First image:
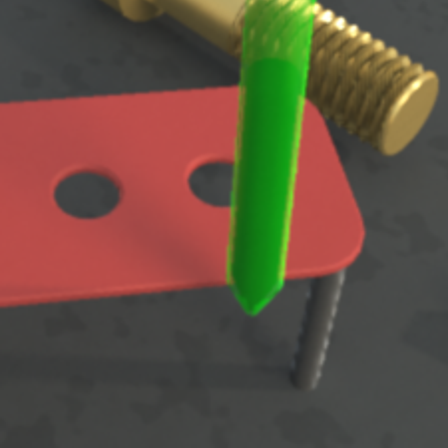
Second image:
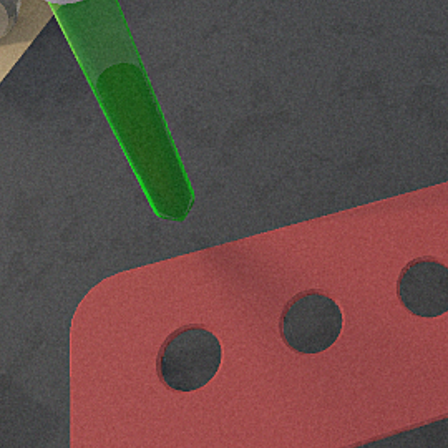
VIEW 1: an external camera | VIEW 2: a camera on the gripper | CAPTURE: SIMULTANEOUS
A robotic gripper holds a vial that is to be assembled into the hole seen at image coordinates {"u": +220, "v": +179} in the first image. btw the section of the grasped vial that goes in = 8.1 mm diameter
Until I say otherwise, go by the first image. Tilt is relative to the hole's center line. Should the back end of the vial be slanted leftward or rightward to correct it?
It should be slanted rightward.
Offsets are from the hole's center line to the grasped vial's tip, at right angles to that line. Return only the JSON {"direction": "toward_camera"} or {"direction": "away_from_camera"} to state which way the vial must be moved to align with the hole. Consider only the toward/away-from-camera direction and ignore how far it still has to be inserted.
{"direction": "away_from_camera"}
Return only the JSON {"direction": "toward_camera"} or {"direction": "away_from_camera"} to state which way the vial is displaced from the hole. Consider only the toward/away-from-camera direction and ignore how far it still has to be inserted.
{"direction": "toward_camera"}
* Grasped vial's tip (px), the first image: x=251, y=309
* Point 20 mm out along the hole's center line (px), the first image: x=233, y=92
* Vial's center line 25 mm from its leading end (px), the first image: x=262, y=194
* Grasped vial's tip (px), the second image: x=180, y=216
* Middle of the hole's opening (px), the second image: x=190, y=357
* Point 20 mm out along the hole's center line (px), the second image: x=159, y=319
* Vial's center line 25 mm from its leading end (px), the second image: x=152, y=153
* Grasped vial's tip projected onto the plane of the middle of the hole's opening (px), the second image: x=182, y=220
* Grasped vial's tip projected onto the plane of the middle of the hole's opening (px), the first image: x=250, y=316
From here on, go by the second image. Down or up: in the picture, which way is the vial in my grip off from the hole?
up
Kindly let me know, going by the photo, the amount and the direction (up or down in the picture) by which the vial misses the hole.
Up, 26.5 mm
